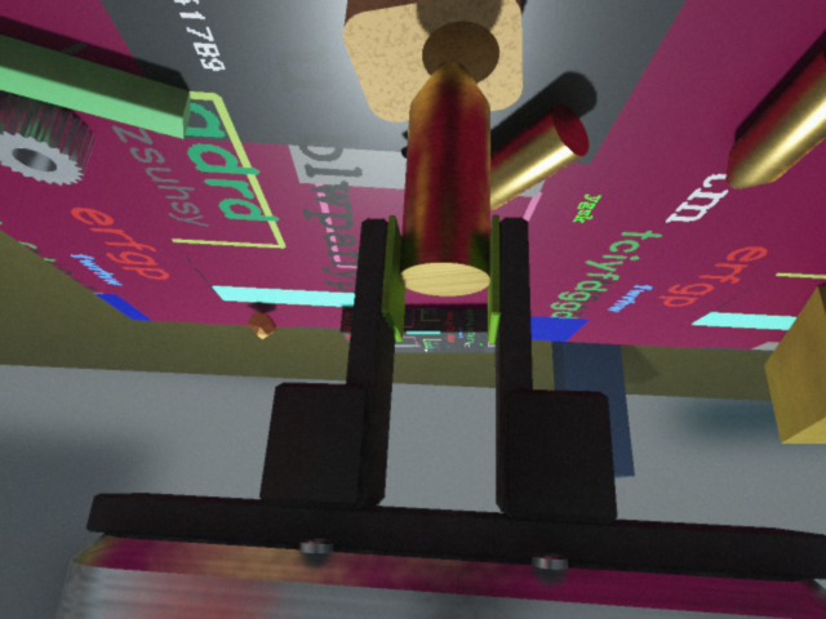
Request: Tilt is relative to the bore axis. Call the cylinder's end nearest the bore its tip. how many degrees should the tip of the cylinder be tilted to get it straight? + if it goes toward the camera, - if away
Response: -4°
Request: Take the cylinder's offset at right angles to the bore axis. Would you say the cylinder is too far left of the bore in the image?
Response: Yes
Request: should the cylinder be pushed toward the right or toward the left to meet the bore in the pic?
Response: toward the right
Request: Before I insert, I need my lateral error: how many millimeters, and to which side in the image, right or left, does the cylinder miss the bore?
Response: 2.2 mm, left
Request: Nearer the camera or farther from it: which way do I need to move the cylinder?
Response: Farther from it.
